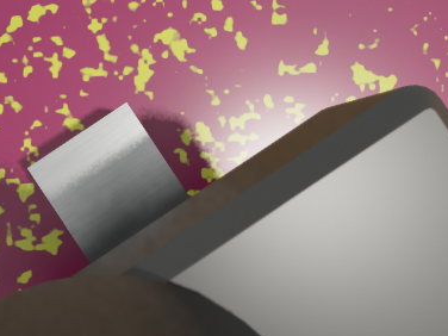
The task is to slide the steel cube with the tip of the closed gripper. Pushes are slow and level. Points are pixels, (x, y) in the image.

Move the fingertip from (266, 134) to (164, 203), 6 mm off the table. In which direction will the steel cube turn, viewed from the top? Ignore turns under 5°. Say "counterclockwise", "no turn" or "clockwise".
clockwise
